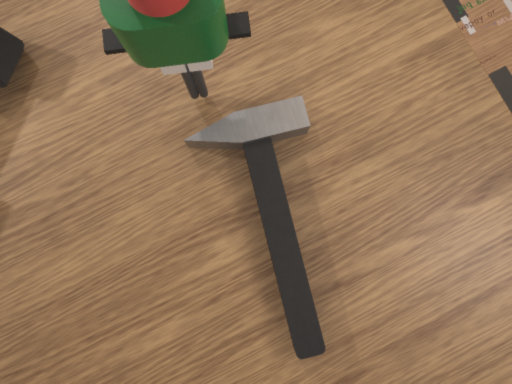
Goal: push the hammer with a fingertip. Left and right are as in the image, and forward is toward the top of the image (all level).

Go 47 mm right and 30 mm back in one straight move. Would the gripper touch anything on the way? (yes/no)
yes
